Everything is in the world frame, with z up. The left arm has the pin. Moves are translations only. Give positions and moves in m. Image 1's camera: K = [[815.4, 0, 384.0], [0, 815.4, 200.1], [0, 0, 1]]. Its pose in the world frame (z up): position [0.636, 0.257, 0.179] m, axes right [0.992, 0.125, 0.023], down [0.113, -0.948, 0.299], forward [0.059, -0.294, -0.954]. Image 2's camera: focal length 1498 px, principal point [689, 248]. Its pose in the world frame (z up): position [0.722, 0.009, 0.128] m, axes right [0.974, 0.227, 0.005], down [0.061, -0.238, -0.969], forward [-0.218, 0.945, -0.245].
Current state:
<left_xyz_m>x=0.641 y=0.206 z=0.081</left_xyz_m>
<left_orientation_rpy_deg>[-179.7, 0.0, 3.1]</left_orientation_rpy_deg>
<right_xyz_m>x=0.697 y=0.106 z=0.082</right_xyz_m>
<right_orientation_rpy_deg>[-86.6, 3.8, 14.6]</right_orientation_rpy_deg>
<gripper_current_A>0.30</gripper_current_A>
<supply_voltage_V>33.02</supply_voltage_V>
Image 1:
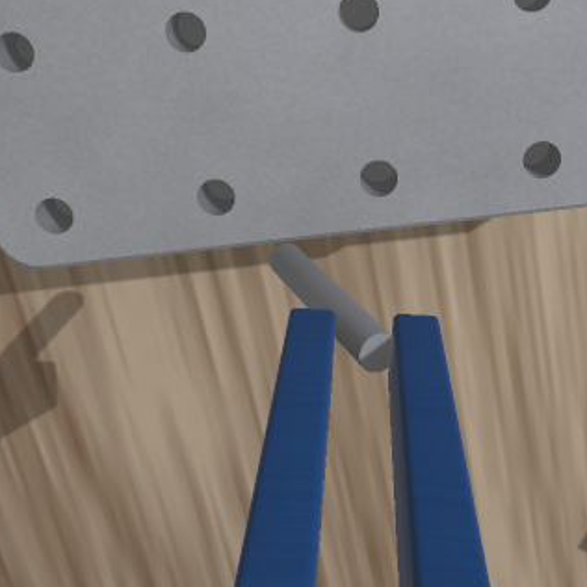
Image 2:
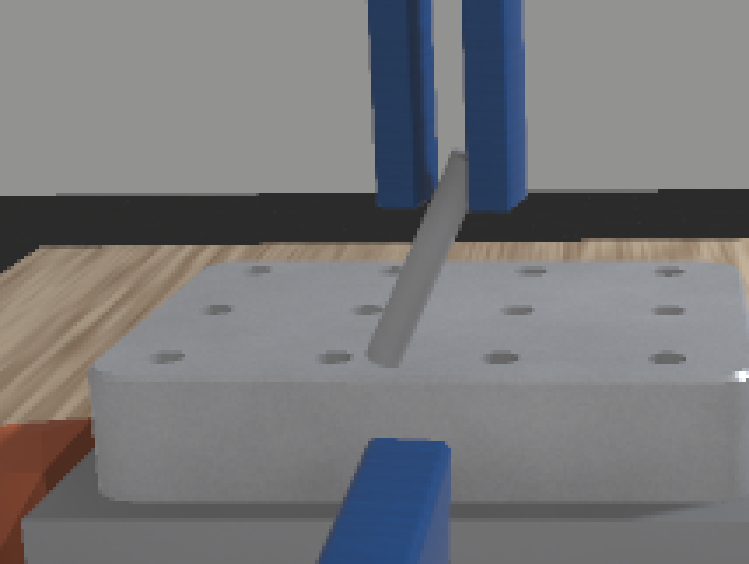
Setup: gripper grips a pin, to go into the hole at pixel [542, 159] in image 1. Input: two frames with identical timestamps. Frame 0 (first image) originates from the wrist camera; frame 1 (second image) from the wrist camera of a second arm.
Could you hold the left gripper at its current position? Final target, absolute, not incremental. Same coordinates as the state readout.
x=0.641 y=0.206 z=0.081

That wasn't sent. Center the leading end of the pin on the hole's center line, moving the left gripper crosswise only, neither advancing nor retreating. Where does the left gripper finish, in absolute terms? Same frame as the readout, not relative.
x=0.680 y=0.226 z=0.081

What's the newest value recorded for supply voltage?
33.02 V
